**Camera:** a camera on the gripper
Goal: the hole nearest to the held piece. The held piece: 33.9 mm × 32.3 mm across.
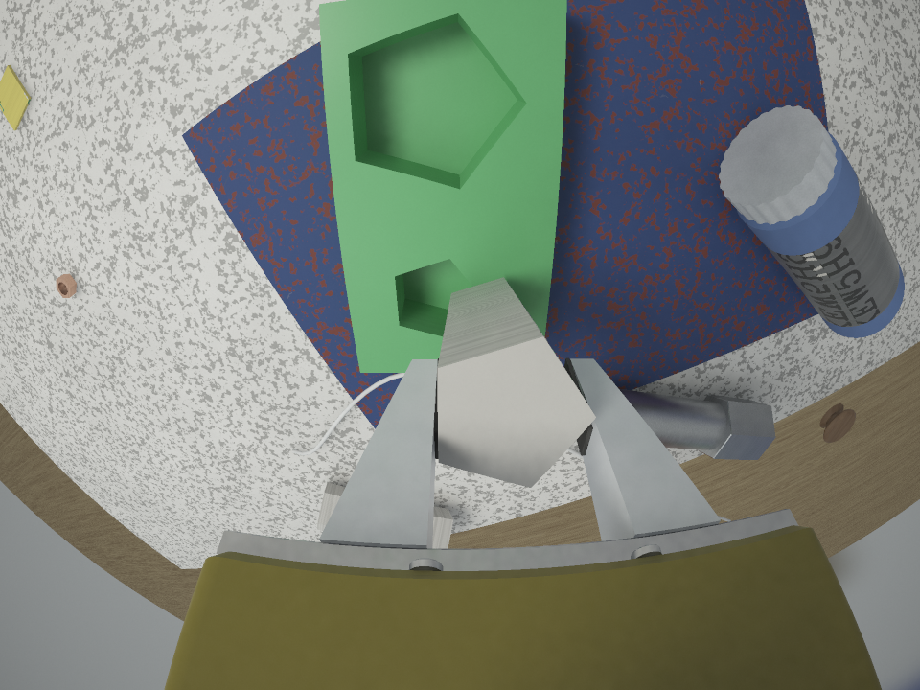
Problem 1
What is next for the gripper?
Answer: Tilt the held piece's tail end 18.6° further from the camera, pivoting on its tip. Move the held piece 20 mm to the left and 6 mm nearer to the camera. Then guide it straight in.
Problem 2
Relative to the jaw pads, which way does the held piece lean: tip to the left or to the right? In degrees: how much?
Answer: 1.3° right
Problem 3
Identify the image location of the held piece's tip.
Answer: [488, 320]
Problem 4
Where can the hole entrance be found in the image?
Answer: [435, 301]
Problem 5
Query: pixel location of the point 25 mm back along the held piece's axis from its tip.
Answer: [492, 337]
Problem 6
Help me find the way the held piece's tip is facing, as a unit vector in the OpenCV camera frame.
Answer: [0.02, -0.26, 0.96]
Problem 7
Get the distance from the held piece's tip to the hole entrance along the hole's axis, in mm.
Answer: 6
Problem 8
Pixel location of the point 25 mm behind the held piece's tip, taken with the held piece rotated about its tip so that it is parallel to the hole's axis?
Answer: [493, 358]
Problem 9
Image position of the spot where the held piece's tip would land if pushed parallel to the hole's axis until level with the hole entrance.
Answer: [487, 312]
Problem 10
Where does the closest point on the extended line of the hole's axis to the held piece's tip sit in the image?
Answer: [435, 309]
